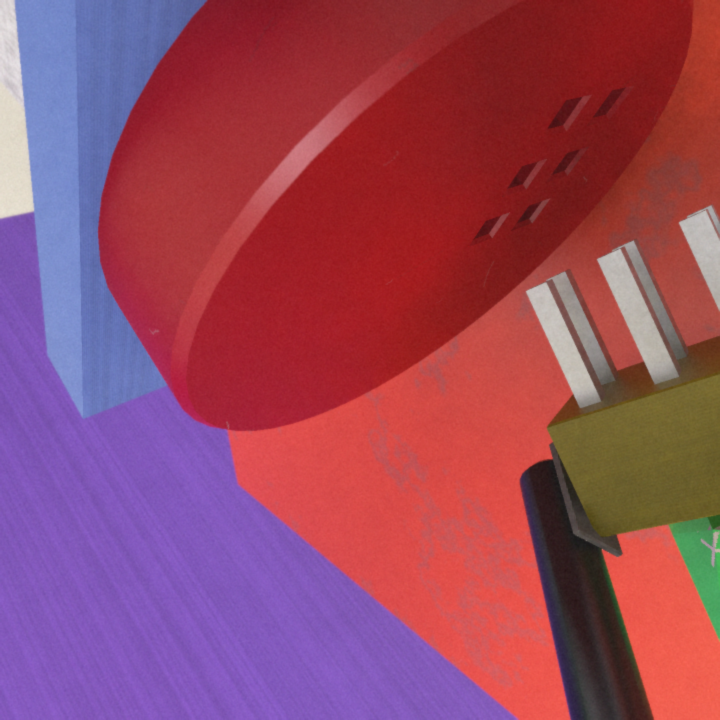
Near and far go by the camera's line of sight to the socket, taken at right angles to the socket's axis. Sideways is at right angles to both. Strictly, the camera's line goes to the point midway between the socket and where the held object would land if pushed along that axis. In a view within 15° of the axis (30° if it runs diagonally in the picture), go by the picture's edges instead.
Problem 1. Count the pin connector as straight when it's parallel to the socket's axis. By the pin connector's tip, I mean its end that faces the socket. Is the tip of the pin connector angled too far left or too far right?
Too far right
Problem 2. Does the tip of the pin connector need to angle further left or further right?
Further left
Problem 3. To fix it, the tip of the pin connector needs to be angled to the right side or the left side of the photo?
It needs to be angled to the left side.
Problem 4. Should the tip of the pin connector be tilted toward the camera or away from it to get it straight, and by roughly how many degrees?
Away from the camera, 12°
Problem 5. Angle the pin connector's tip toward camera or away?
away
